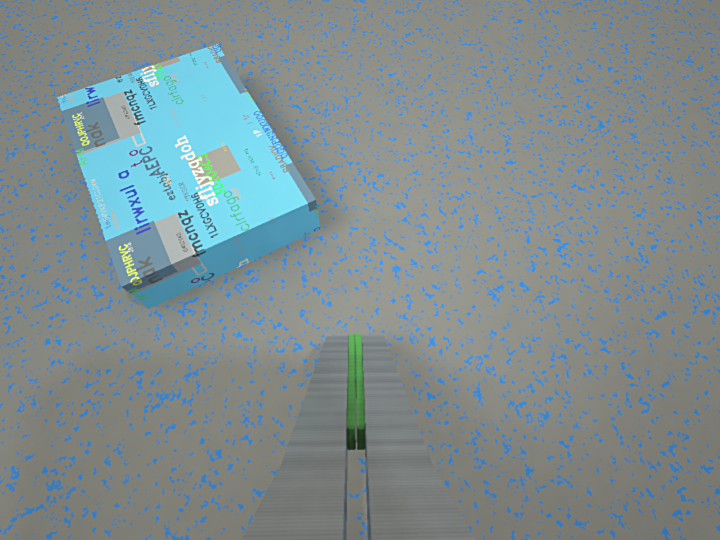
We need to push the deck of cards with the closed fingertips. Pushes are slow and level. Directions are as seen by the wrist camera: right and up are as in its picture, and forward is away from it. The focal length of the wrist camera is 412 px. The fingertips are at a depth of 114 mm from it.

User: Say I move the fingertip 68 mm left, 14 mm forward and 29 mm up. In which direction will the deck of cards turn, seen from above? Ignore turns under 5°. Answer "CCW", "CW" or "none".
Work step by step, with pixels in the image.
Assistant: The push goes from (355, 343) to (137, 243).
In the image, it goes mostly left.
The center of mass is at (186, 162). Projected to the push's height, it's at (183, 155).
The push's line passes below the center of mass.
Pushing left, below the center of mass, turns it clockwise.
Answer: CW

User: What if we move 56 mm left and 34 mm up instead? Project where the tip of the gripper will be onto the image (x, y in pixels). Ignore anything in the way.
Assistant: (153, 221)

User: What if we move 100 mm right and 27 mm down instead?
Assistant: (716, 438)

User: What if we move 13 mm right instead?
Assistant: (400, 345)

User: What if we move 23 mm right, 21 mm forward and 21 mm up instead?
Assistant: (426, 269)

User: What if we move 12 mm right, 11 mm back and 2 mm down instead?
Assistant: (400, 357)
